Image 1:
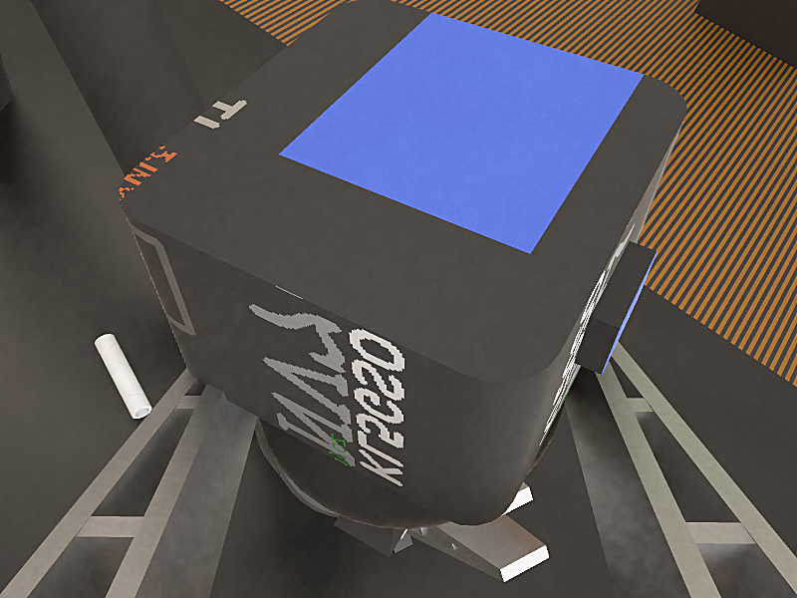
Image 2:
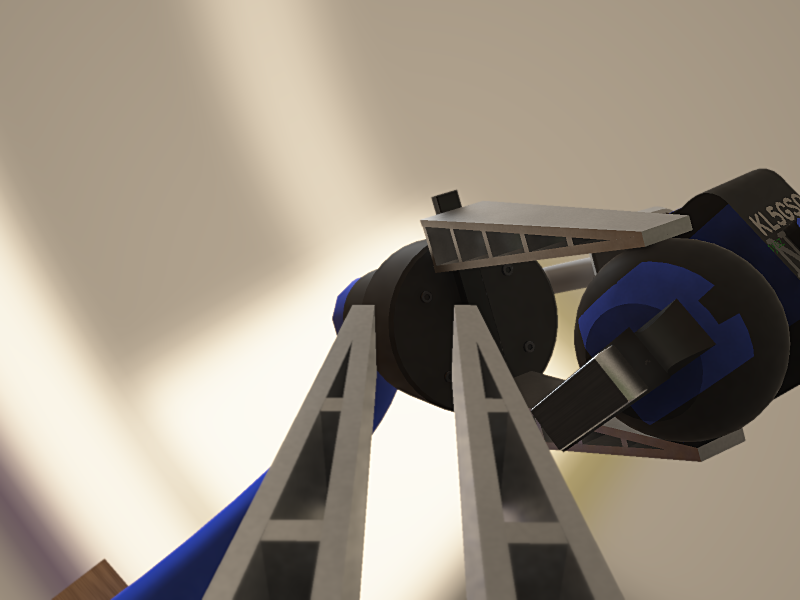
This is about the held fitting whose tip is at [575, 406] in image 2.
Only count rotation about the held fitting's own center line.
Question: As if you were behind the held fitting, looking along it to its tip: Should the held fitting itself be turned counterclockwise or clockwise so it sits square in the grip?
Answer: Counterclockwise

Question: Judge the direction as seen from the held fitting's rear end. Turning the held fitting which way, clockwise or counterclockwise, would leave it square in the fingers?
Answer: Counterclockwise

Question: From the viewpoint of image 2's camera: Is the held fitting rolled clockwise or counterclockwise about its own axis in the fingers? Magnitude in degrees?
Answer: 29 degrees counterclockwise

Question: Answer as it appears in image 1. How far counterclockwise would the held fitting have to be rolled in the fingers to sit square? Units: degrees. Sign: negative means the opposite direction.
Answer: 29
